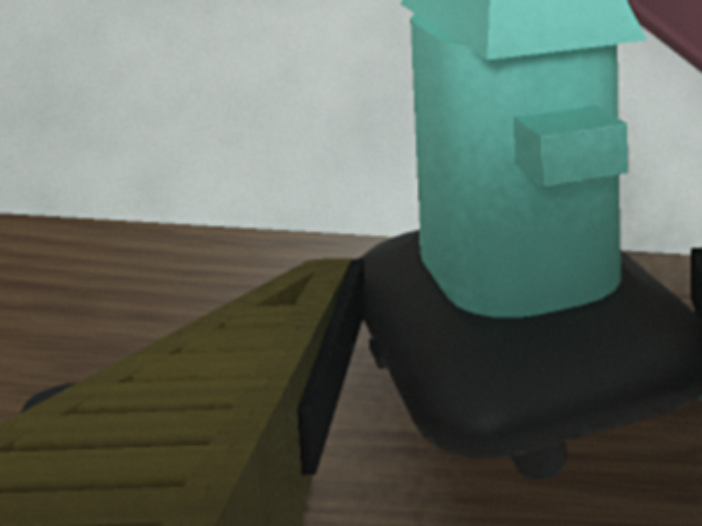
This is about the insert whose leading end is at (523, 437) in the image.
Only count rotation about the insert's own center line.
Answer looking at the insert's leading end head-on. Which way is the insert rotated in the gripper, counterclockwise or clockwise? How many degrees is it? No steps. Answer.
clockwise, 21°
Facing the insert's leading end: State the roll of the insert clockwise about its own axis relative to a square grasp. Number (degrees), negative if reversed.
21
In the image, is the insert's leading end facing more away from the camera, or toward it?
away
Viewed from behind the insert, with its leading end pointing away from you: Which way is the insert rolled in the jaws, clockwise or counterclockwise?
counterclockwise
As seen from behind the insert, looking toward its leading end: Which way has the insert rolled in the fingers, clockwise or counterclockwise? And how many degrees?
counterclockwise, 21°
